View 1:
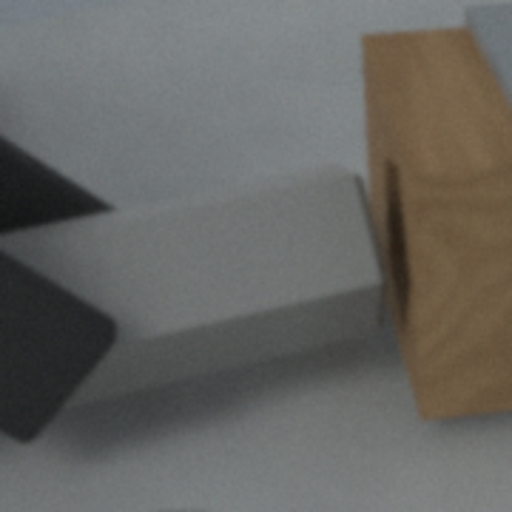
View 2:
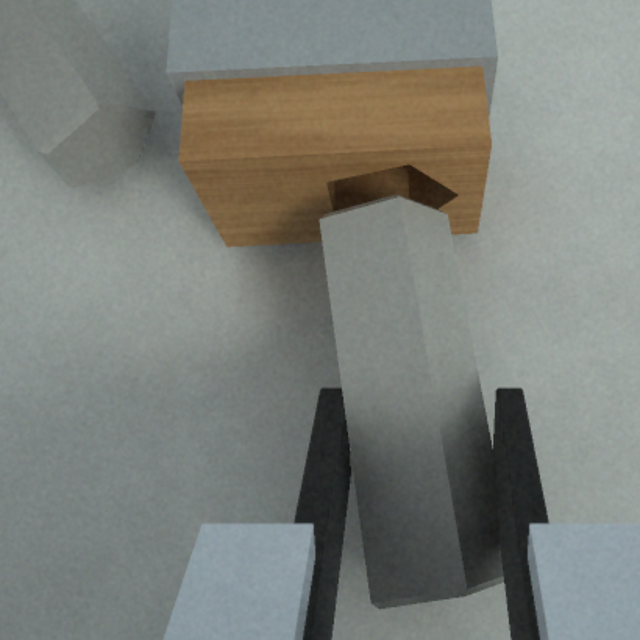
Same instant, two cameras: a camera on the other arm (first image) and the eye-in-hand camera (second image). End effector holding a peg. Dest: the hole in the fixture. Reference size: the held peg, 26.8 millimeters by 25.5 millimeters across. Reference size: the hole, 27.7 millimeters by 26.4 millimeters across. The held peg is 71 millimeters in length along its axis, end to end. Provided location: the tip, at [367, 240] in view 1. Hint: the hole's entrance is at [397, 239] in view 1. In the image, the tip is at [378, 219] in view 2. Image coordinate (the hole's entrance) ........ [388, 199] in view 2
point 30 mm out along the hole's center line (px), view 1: [192, 259]
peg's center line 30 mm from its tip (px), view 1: [167, 285]
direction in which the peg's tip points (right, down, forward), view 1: [0.94, -0.21, 0.27]
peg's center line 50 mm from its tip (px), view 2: [419, 472]
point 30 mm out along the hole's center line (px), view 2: [395, 339]
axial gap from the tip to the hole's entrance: 4.2 mm
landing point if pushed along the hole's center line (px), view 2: [377, 201]
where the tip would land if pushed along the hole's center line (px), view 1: [395, 237]
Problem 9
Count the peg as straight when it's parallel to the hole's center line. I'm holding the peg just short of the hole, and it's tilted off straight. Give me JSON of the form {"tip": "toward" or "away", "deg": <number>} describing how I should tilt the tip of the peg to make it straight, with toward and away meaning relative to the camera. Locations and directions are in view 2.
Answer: {"tip": "away", "deg": 5}
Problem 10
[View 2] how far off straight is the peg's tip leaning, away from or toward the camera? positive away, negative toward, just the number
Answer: -5°
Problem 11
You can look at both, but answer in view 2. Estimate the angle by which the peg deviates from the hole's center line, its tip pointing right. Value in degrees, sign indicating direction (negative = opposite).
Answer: -6
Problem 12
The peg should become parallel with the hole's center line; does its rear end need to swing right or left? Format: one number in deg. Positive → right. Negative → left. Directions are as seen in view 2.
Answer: -6
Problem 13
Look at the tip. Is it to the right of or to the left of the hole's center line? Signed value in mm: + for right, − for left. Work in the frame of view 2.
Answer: -2.2
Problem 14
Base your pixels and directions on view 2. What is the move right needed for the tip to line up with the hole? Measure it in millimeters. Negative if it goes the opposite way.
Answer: 2.2
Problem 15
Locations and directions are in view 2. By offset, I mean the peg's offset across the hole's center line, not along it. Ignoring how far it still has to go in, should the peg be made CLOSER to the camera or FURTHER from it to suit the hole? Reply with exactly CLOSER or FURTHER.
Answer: CLOSER
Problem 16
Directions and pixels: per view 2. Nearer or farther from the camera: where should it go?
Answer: nearer
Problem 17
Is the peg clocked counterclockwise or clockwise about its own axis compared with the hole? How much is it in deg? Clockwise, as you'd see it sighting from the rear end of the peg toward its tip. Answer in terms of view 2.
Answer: 0°
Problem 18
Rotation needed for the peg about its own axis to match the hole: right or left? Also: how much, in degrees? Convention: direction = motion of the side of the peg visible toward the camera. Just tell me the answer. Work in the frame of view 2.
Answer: 0°
